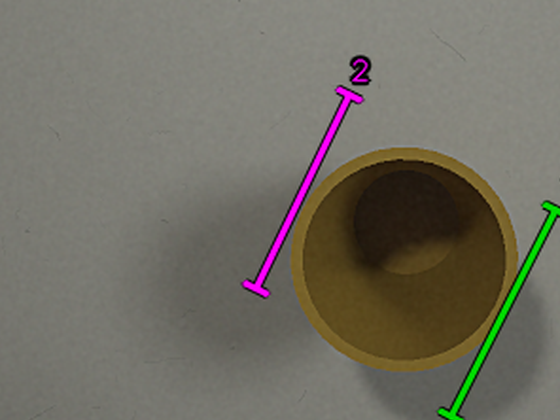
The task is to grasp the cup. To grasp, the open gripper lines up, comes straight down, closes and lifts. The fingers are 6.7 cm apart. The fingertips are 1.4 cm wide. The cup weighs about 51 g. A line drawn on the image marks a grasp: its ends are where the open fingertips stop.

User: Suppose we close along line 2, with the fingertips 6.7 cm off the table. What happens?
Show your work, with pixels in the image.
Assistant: Open fingertips: (256, 288) and (349, 94)
Way in: clear.
The fingers overlap it by 1.9 cm from their tips.
They meet a corner or a slope.
That's too steep for friction to hold.
Answer: It slips out as the fingers close.
